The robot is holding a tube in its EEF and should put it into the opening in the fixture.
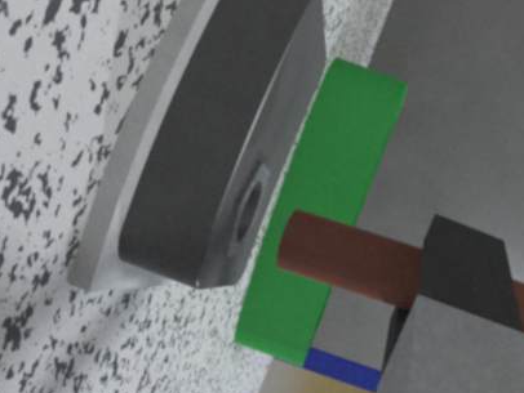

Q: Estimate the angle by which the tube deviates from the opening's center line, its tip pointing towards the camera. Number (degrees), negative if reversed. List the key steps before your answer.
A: If it were straight, the tube would be seen about 83° from end-on
It's seen about 77° from end-on
Its tail end leans 83 - 77 = 6° towards the camera, so its tip points away from the camera
=> -6
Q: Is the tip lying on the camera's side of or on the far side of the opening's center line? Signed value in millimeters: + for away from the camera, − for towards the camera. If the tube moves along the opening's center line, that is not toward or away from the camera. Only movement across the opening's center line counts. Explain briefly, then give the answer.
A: Tip at (288, 238), opening at (249, 211)
Gap along the axis ≈ 13.9 mm
Pushed straight in, it lands at (242, 222)
Its miss has a component of 3.4 px towards the camera
Scale that way ≈ 0.68 px/mm
Offset = 3.4 / 0.68 = 5.0 mm
=> -5.0
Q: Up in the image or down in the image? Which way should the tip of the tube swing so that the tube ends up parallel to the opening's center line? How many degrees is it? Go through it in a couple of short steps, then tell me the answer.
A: Tip at (288, 238)
50 mm back along its center line: (461, 294)
If it were straight, that would be at (457, 300)
The difference has a component of 6.7 px up in the image
At about 3.61 px/mm, that's 6.7 / 3.61 = 1.9 mm
Its tail end leans asin(1.9 / 50) = 2° that way, so its tip points down in the image
=> Up, 2°
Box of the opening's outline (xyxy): [236, 180, 262, 242]
